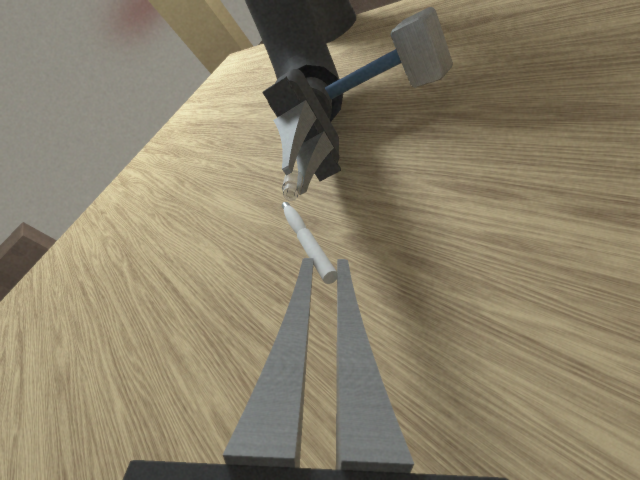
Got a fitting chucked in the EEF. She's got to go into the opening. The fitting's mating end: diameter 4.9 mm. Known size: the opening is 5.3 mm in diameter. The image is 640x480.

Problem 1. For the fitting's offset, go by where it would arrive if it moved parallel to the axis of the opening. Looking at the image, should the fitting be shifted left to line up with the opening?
No
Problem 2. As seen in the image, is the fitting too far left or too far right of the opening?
Too far left
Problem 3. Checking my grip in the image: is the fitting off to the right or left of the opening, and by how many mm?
Left, 1.8 mm
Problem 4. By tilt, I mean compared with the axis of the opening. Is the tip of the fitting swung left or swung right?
It's swung left.
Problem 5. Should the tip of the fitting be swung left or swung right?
It should be swung right.
